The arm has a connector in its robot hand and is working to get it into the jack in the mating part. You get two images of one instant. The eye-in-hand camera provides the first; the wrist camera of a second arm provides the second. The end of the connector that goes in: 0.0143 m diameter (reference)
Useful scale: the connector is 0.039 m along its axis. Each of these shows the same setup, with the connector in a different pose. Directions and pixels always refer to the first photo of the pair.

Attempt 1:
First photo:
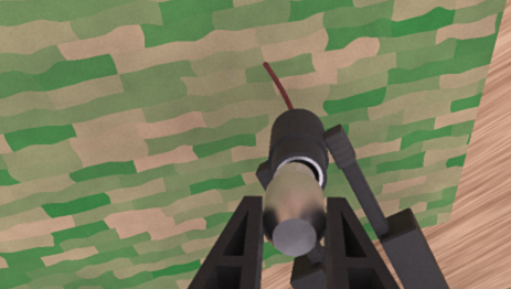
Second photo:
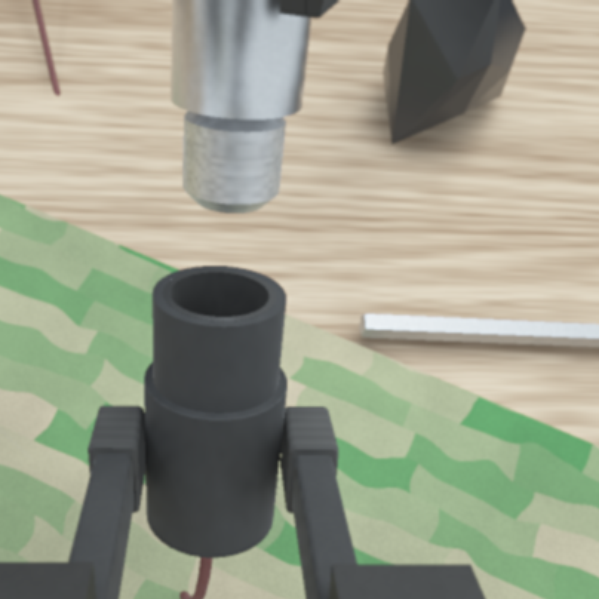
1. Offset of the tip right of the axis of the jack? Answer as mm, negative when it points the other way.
-1.7
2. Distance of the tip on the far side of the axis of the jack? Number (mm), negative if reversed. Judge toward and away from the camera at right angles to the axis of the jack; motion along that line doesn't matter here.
-5.4
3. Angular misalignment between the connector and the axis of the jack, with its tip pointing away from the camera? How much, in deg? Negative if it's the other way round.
1.7
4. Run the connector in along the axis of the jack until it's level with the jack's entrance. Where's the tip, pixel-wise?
[293, 164]

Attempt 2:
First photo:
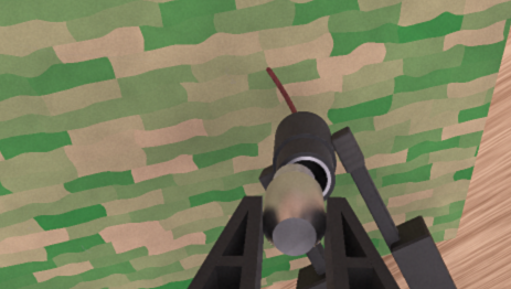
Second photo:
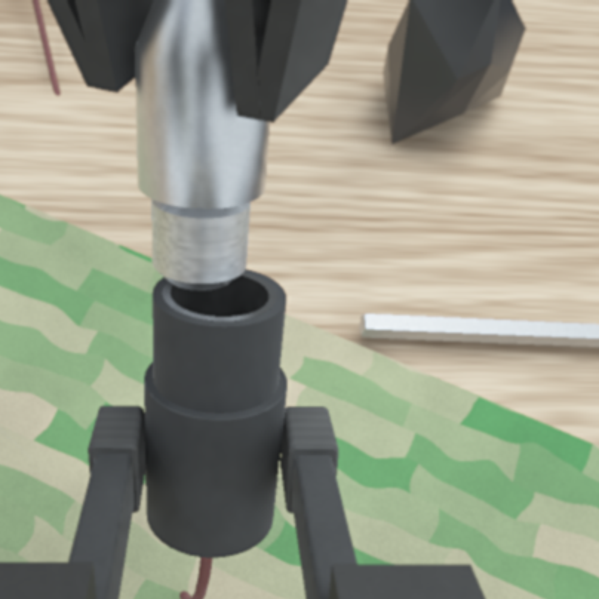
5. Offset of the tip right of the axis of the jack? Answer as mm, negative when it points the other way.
-3.9
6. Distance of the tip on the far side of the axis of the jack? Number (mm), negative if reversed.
-0.6
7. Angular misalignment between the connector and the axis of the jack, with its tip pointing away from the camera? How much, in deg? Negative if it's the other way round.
0.0
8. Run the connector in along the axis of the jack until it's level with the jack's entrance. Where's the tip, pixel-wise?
[293, 179]

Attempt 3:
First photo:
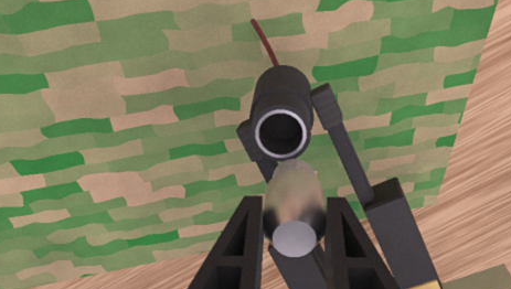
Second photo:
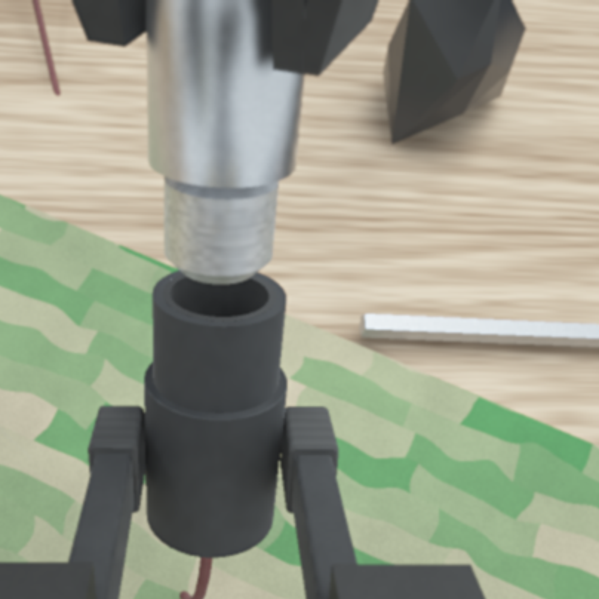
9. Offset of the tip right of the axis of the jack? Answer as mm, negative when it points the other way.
4.8
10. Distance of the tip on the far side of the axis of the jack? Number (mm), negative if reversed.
10.7
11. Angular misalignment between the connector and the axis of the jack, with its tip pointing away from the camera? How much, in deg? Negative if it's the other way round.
0.0
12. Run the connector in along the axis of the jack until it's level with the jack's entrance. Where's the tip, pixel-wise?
[294, 163]
